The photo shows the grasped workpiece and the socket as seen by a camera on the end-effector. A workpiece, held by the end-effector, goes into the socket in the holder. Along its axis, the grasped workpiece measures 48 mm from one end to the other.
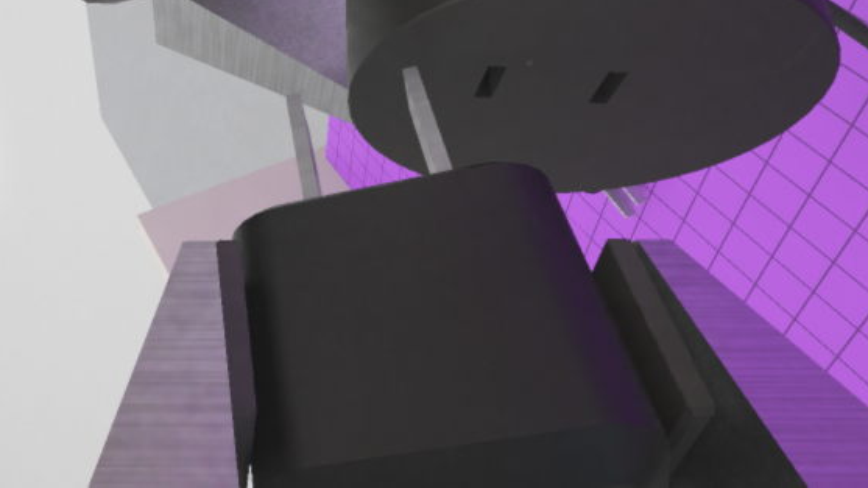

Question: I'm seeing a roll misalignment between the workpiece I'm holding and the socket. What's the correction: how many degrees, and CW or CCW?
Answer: 15° CW
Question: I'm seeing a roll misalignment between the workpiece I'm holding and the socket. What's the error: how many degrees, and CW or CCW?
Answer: 15° CCW
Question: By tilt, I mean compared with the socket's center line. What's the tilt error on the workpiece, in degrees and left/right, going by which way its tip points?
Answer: 11° left
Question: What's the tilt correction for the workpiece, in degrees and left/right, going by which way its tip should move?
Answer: 11° right
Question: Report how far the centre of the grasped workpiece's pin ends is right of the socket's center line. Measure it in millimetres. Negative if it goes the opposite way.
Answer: -20.6
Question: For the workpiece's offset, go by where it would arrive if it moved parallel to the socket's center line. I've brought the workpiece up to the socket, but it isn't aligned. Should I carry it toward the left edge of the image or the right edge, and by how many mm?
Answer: The right edge, 20.6 mm
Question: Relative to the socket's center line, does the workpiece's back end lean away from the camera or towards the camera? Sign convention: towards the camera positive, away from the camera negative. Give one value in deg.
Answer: +17
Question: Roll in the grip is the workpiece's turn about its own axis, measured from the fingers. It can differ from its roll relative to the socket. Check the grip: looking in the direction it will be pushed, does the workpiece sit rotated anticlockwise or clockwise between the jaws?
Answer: It sits rotated anticlockwise between the jaws.
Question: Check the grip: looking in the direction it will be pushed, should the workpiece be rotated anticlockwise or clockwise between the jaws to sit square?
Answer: It should be rotated clockwise between the jaws.
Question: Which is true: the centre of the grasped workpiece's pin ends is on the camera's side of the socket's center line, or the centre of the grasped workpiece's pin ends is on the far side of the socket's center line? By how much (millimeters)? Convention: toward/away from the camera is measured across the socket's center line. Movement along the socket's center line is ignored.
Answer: Camera's side, 7.6 mm
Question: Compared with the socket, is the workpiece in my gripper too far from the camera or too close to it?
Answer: It's too close to the camera.
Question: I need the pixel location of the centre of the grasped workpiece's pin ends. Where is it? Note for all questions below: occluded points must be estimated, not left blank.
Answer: x=354, y=99
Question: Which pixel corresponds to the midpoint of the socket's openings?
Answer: x=548, y=85
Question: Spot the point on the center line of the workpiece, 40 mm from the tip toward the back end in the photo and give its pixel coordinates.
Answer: x=442, y=440
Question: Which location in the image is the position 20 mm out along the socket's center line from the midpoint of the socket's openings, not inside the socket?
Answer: x=573, y=254
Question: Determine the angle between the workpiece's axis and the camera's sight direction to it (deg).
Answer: 43°
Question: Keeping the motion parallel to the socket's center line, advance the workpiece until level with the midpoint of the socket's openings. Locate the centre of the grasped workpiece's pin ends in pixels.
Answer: x=353, y=64
